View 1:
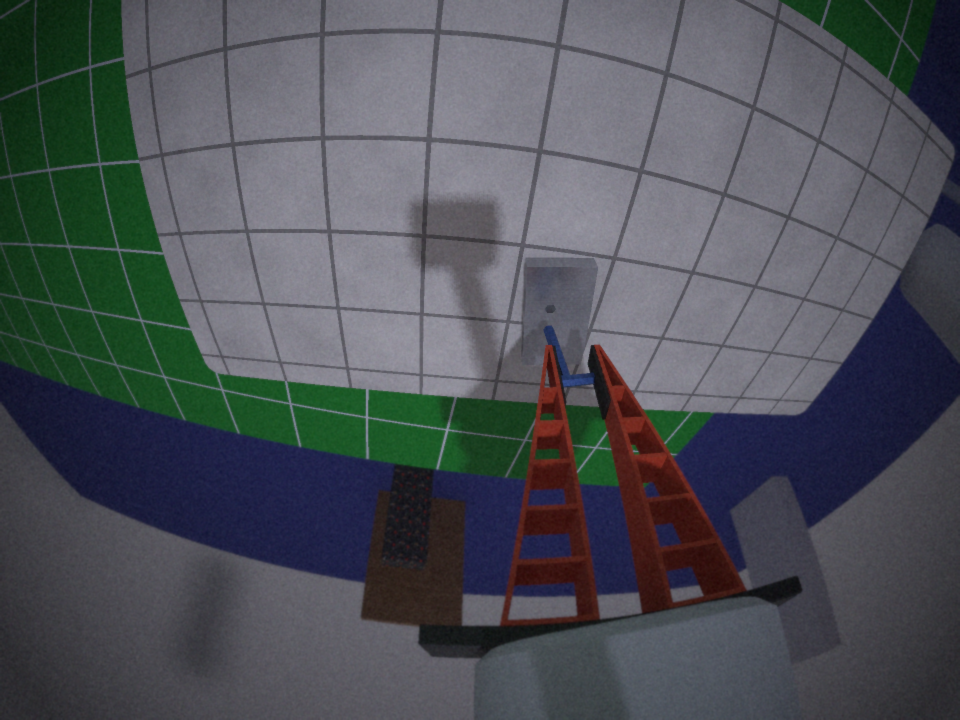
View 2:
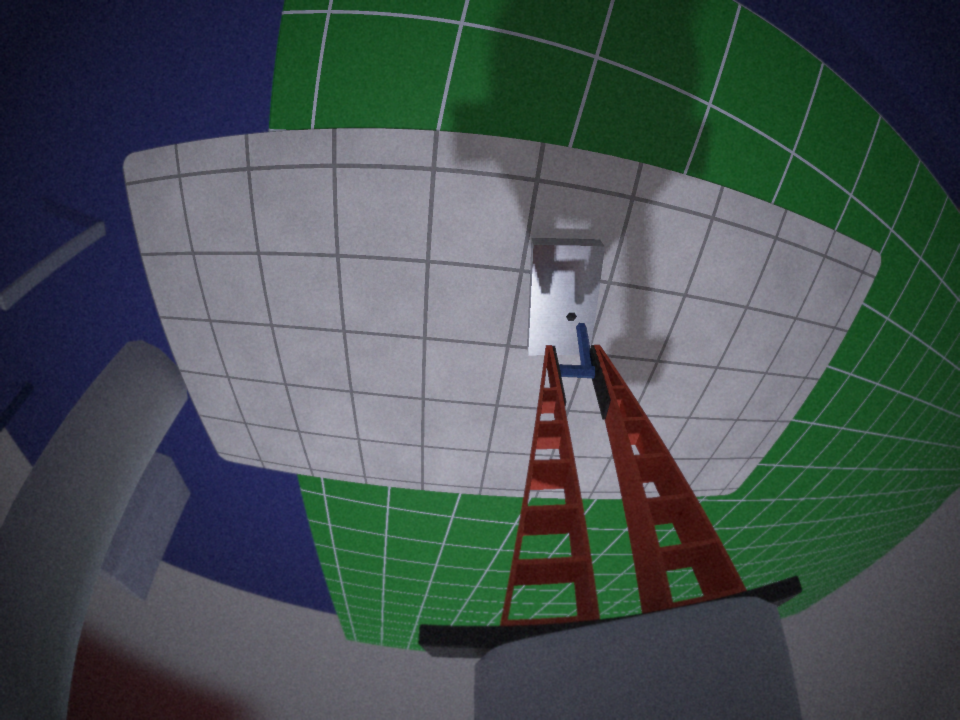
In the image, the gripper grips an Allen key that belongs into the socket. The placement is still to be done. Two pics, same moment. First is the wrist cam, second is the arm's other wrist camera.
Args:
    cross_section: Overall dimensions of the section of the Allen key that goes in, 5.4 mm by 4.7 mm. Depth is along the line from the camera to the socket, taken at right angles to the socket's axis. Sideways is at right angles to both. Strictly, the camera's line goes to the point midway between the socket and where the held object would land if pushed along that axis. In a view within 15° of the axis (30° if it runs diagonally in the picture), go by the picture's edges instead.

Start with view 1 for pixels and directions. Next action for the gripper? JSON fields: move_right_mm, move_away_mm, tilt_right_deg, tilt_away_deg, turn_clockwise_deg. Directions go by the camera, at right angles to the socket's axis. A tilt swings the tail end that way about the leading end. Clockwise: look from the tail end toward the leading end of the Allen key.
{"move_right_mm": 2.9, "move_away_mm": -1.8, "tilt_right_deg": -6, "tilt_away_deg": -2, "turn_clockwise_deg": 0}
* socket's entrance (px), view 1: (550, 309)
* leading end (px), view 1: (548, 328)
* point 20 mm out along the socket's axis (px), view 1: (555, 334)
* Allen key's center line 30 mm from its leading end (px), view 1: (563, 372)
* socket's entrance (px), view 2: (571, 316)
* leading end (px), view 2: (581, 326)
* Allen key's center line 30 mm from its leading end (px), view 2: (586, 364)
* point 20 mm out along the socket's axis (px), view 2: (578, 338)
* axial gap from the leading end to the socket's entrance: 13.0 mm
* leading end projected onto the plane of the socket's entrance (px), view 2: (576, 312)
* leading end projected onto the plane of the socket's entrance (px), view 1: (545, 312)
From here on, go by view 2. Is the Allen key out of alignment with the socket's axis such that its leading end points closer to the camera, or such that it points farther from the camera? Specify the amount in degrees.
farther, 3°
